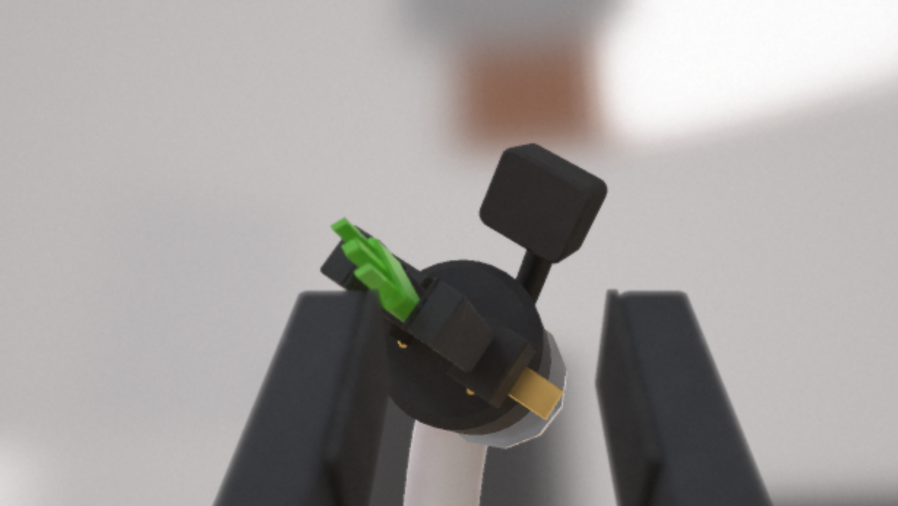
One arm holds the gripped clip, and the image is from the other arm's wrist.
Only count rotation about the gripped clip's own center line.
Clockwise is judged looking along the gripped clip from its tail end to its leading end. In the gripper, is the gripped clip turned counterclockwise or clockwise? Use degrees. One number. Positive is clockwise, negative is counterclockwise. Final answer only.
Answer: -26

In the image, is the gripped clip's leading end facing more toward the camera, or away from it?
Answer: Toward
